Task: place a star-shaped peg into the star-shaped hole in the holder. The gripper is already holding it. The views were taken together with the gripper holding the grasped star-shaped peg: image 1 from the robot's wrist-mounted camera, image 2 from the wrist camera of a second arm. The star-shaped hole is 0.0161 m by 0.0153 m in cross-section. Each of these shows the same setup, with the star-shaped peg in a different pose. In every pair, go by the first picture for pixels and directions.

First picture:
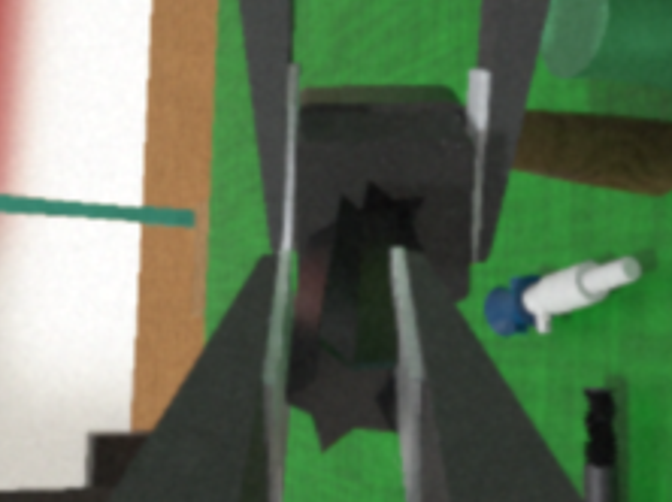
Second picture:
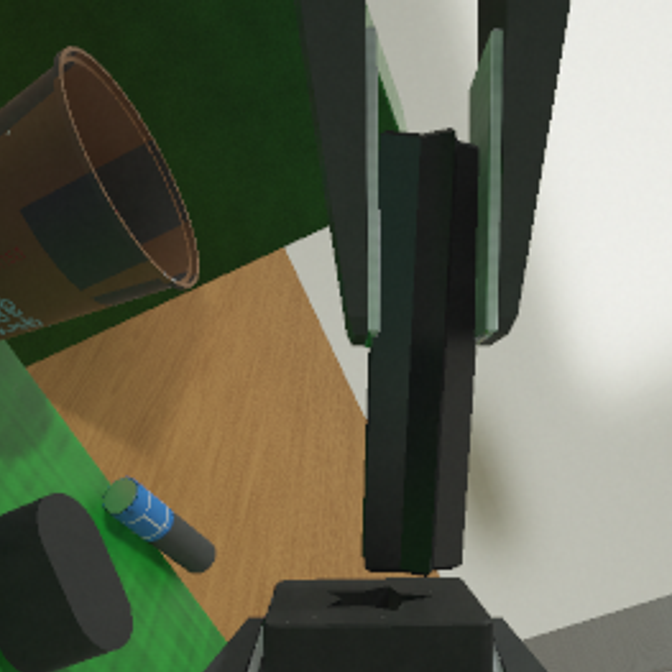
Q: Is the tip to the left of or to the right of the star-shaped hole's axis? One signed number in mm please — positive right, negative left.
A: -4.7
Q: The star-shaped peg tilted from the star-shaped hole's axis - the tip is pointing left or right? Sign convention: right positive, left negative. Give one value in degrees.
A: 2.7
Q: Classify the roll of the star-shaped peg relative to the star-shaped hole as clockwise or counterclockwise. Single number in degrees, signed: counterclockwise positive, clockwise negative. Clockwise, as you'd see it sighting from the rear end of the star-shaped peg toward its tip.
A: 0.0
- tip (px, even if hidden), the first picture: [356, 235]
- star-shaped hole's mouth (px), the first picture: [384, 224]
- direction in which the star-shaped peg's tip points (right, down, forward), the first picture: [0.05, -0.36, 0.93]

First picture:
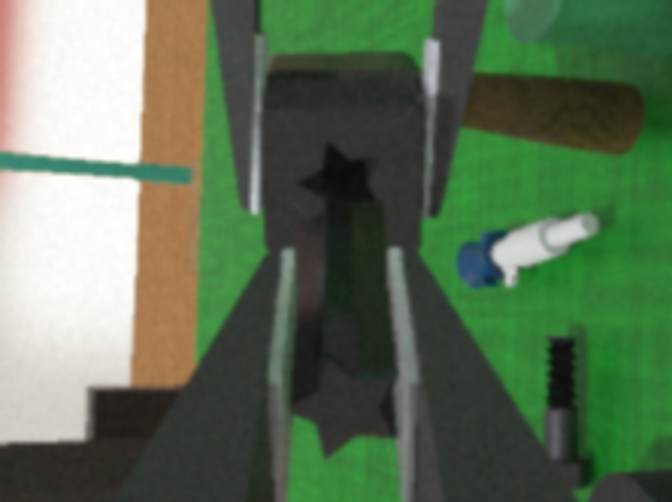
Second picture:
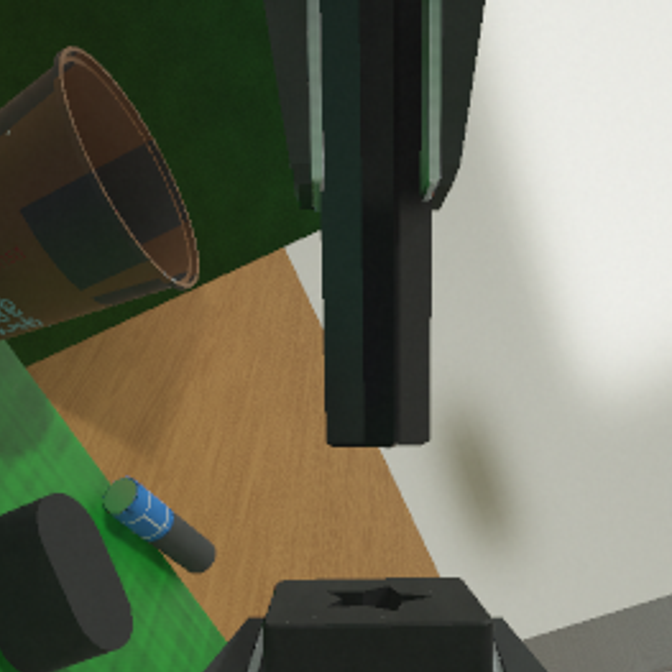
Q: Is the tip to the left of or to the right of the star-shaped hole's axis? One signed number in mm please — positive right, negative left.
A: 0.0
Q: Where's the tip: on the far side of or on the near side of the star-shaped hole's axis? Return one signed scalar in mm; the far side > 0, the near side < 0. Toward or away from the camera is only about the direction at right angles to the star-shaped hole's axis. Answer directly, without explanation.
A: 0.0
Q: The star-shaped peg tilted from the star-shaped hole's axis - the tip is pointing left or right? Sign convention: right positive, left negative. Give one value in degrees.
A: 0.0
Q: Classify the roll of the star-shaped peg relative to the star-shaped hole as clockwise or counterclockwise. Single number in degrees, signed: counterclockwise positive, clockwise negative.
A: 0.0
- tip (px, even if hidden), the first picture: [343, 226]
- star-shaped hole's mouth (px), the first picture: [342, 183]
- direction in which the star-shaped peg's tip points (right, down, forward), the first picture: [0.00, -0.41, 0.91]

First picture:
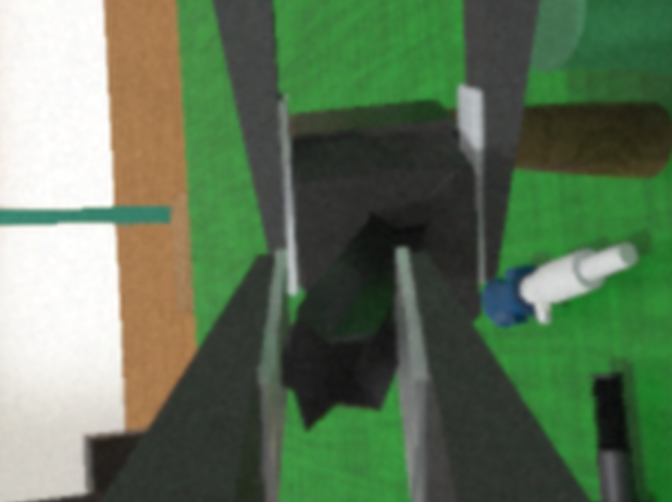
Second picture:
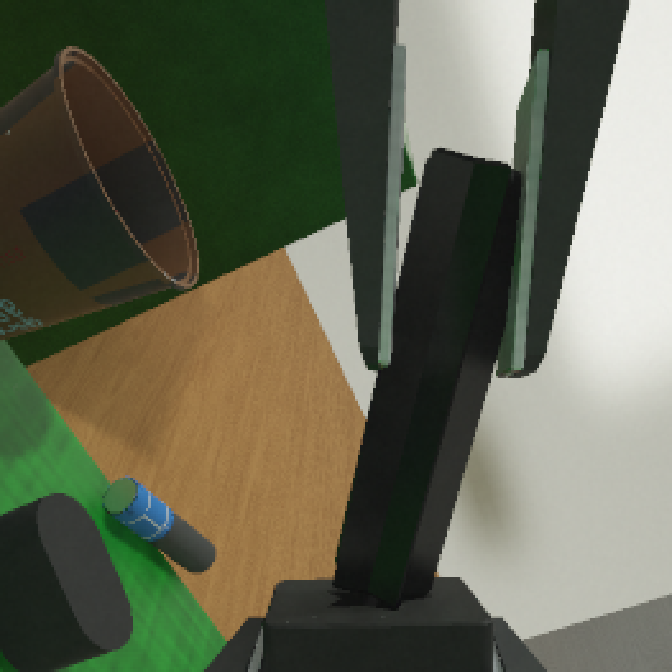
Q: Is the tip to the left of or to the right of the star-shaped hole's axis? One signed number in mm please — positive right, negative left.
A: -0.2
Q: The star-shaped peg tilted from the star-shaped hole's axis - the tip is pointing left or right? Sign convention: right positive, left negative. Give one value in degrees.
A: 11.2
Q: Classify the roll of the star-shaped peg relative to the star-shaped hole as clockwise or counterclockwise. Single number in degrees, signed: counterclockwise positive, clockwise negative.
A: -1.1
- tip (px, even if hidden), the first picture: [389, 259]
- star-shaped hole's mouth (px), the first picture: [389, 255]
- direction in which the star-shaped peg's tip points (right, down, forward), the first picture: [0.19, -0.23, 0.95]

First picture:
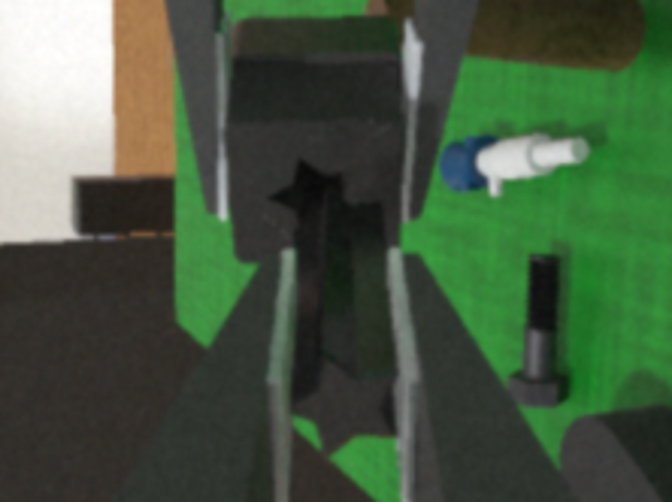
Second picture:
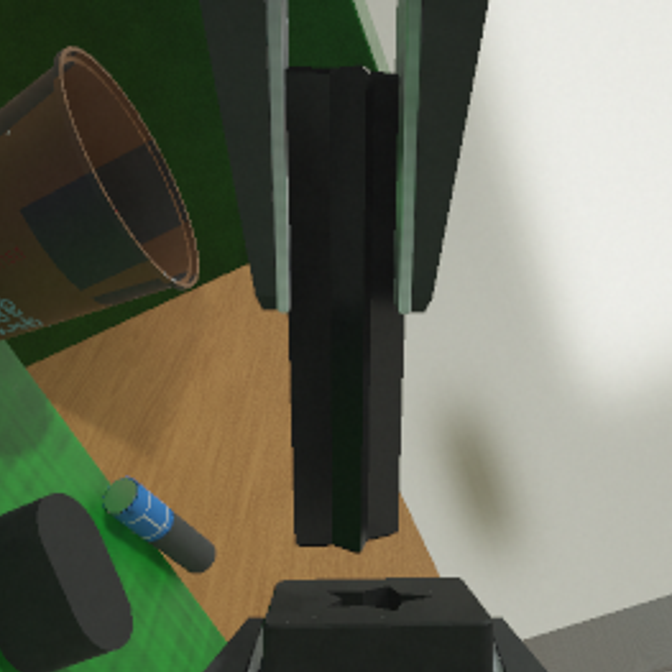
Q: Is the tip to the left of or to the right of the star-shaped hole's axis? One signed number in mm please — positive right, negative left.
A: 4.4
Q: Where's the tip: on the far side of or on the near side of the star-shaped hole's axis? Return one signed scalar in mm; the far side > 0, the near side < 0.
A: -0.1
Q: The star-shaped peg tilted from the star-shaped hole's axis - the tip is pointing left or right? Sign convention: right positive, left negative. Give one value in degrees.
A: 0.8
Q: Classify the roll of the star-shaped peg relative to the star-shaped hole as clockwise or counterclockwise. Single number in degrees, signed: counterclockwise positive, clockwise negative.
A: 0.0
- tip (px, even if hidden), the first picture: [343, 226]
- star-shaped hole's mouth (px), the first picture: [315, 196]
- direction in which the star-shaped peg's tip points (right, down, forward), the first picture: [0.00, -0.41, 0.91]

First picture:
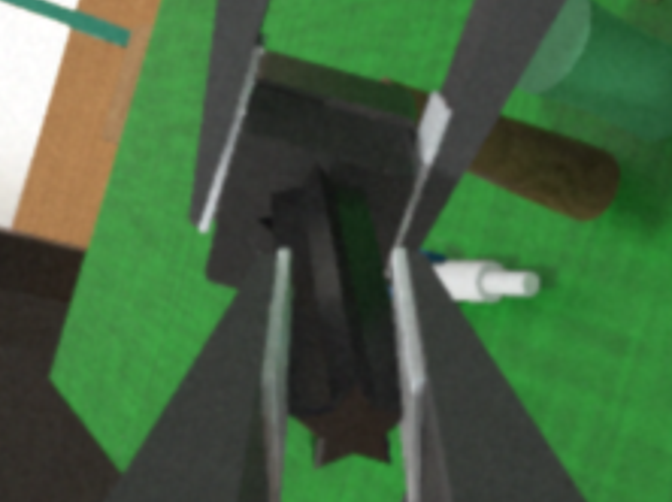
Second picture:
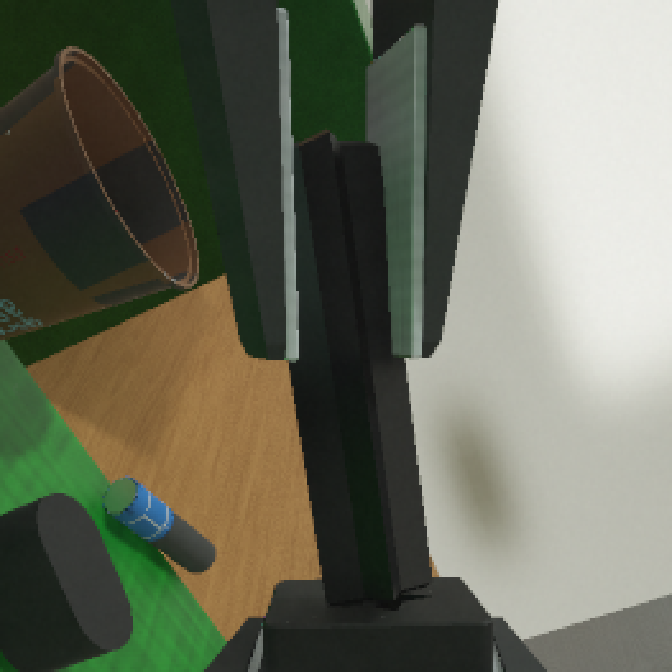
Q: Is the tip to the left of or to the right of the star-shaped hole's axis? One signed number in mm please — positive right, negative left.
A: 1.2
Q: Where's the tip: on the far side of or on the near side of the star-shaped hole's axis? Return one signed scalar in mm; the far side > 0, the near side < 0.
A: -6.5
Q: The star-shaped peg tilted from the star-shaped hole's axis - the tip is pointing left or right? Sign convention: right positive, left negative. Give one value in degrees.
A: -7.2
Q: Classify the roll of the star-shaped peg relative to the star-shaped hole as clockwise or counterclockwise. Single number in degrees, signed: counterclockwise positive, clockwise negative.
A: -2.7
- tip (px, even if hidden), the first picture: [317, 202]
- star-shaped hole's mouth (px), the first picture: [306, 231]
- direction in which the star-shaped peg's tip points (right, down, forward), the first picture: [-0.09, -0.53, 0.85]

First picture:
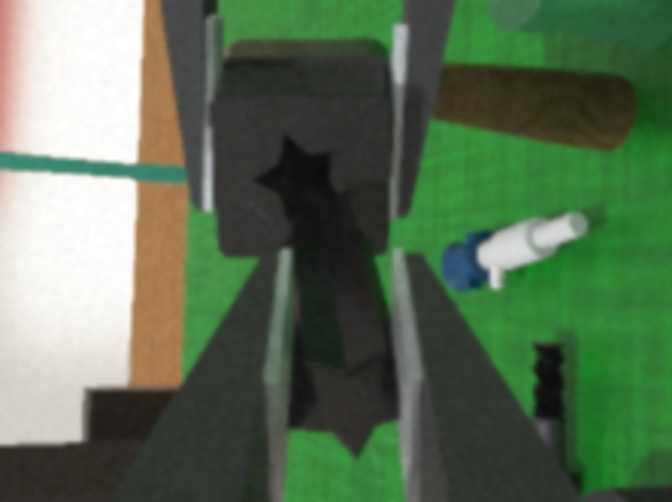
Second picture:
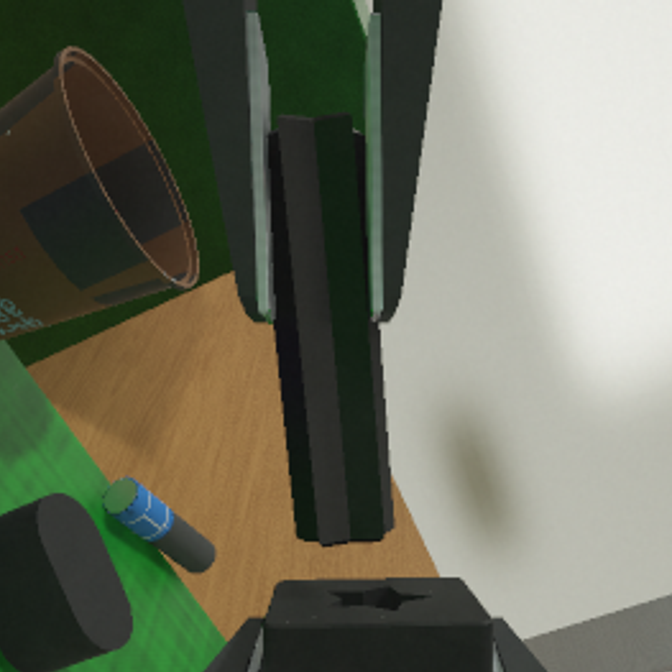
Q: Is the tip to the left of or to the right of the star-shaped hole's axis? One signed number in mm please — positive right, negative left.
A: 4.0
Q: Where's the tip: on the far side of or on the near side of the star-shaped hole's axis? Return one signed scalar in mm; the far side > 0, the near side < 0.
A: 5.3
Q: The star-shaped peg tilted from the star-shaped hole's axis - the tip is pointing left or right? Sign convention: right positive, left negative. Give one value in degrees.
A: -4.1
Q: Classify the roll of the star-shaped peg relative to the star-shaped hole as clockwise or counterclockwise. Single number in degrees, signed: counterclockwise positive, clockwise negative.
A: 23.1
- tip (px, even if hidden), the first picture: [322, 228]
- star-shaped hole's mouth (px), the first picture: [301, 179]
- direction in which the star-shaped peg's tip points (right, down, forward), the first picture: [-0.07, -0.40, 0.91]
